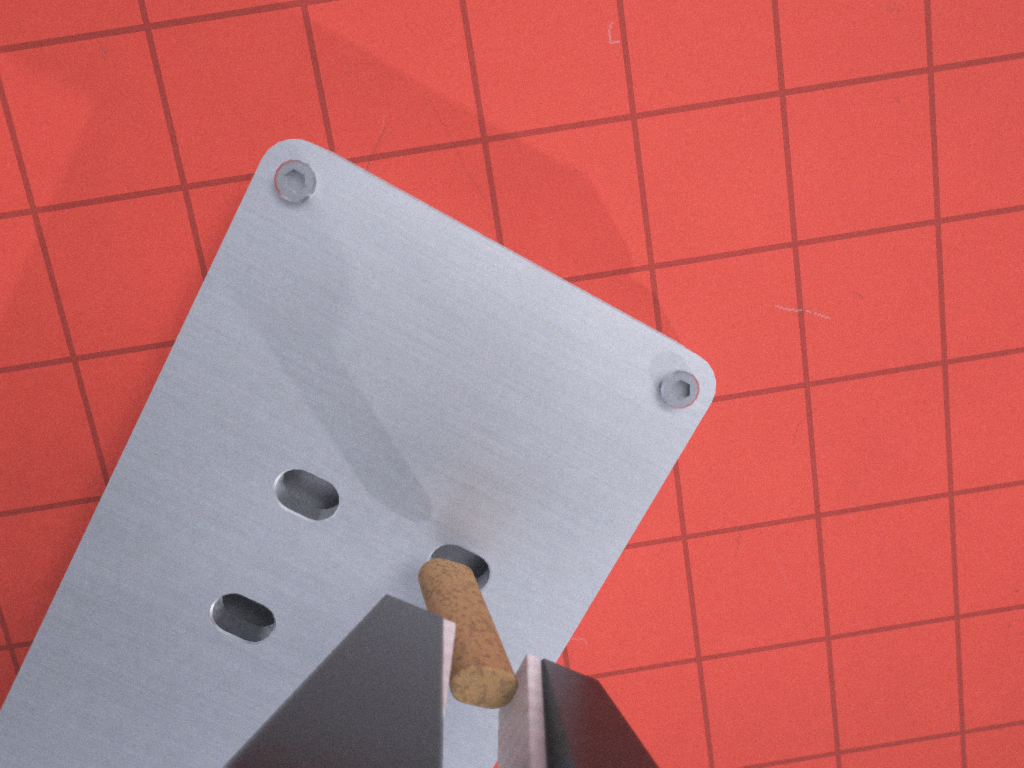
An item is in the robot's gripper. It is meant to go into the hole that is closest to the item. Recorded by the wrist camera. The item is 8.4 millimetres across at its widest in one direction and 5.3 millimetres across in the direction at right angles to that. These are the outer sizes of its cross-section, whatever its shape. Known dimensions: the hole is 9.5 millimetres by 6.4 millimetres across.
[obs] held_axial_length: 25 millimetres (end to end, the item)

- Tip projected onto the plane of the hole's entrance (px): [447, 559]
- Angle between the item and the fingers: 15.3°
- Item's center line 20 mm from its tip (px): [476, 662]

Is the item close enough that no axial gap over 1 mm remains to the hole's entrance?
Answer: No

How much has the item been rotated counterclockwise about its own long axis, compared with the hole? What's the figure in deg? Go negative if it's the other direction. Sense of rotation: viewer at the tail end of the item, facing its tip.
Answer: 3.7
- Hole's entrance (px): [459, 569]
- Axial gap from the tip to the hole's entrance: 6 mm

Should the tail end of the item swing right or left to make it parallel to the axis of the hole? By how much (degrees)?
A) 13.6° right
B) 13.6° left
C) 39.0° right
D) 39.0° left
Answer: B
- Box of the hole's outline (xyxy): [428, 545, 489, 594]

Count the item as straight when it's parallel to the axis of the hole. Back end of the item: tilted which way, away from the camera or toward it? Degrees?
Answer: Away from the camera, 5.7°

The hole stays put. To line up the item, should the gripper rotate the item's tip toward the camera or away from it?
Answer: Rotate the tip 5.7° away from the camera.
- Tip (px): [445, 576]
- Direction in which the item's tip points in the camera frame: [-0.26, -0.31, 0.91]

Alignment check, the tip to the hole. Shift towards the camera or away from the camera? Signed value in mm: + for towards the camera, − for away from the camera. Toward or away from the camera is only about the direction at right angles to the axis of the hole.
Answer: -2
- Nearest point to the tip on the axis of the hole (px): [458, 587]
